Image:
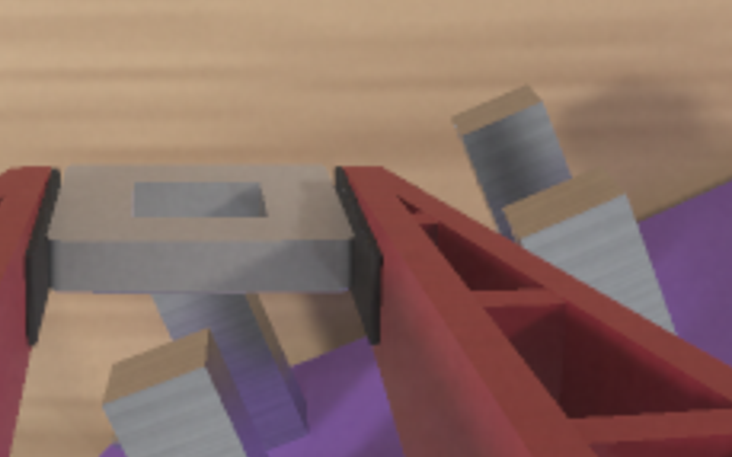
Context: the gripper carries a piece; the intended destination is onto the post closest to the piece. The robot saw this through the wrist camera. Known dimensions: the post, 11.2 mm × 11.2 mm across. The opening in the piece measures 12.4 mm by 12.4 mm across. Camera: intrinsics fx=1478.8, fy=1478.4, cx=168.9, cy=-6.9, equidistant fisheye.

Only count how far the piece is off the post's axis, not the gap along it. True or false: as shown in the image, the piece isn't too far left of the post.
True

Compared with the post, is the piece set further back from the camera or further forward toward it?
Further forward

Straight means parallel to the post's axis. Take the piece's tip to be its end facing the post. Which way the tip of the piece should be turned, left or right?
It should be turned to the right.

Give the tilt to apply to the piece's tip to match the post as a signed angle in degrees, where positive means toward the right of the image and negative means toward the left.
+23°

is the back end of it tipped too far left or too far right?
right

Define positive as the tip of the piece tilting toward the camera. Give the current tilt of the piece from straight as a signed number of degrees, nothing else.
-5

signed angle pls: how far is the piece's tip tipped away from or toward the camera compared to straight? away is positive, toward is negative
+5°

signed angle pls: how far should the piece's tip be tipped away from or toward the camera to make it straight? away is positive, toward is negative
-5°
